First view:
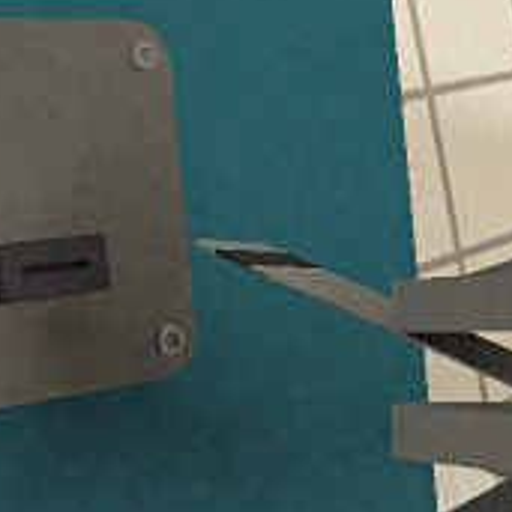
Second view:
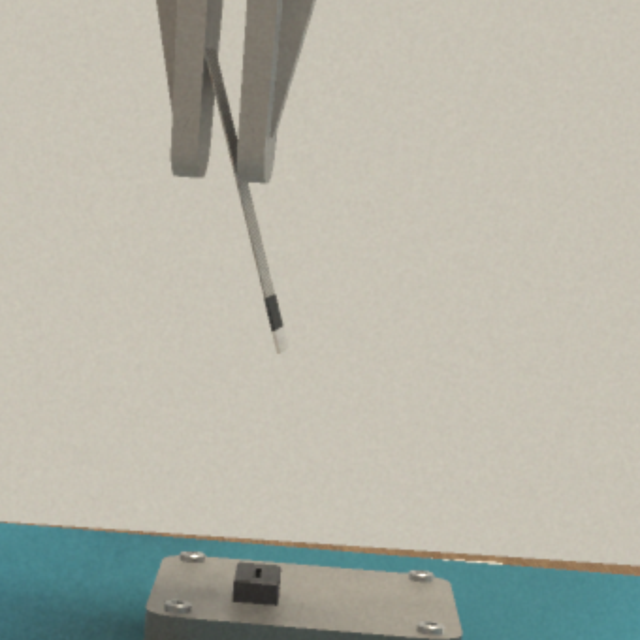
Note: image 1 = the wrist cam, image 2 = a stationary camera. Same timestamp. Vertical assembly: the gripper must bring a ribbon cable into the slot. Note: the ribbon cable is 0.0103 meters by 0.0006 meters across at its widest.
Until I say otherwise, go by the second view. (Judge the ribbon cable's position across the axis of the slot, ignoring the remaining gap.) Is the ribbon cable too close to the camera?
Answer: No.

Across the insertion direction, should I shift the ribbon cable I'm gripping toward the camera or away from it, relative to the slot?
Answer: I should shift it toward the camera.

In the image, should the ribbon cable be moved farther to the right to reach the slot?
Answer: No

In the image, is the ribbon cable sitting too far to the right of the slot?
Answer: Yes

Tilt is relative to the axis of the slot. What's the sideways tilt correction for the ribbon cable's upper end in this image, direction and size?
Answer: Right, 18°

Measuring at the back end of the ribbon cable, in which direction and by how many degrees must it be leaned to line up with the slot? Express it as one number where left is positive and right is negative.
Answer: -18°

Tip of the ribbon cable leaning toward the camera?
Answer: Yes

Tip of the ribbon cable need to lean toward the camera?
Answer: No
